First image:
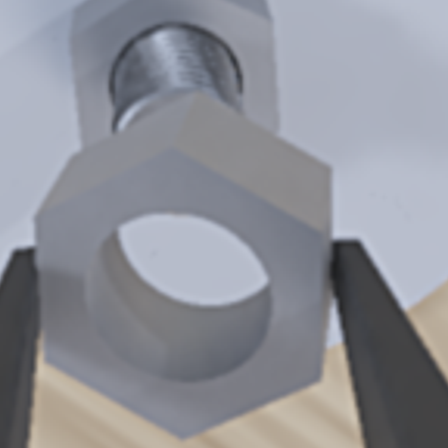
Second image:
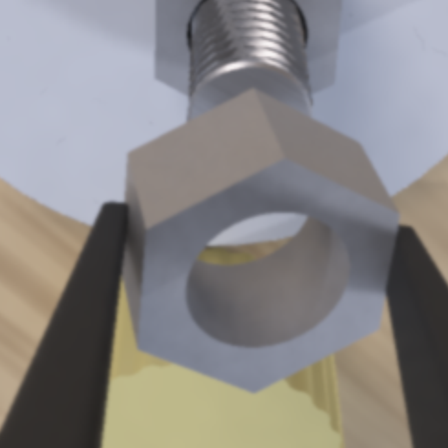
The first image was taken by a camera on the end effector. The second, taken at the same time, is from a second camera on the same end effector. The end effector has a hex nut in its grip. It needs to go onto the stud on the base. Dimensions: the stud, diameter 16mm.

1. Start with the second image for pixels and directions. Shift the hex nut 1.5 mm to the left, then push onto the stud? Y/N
No. That move goes the wrong way. Swing the hex nut's rear end 11.8° to the left, pivoting on its leading end. Shift the hex nut 1.5 mm to the right. Then guide it straight on.
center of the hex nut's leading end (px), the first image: x=202, y=228
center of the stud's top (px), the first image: x=181, y=154
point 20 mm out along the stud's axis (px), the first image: x=187, y=237
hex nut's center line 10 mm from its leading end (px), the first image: x=184, y=279
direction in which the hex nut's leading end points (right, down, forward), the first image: [0.17, -0.31, 0.94]
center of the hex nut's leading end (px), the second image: x=239, y=202
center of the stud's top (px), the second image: x=250, y=117
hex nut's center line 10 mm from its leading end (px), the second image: x=260, y=259
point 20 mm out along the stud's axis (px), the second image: x=253, y=214
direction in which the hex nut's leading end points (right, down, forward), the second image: [-0.23, -0.44, 0.87]
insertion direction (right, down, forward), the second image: [-0.03, -0.45, 0.89]
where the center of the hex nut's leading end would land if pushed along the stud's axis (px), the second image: x=238, y=116
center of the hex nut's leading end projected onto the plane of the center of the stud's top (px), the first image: x=194, y=155
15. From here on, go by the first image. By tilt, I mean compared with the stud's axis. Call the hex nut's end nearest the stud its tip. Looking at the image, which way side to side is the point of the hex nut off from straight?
Right
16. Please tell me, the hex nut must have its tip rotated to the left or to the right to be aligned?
To the left.
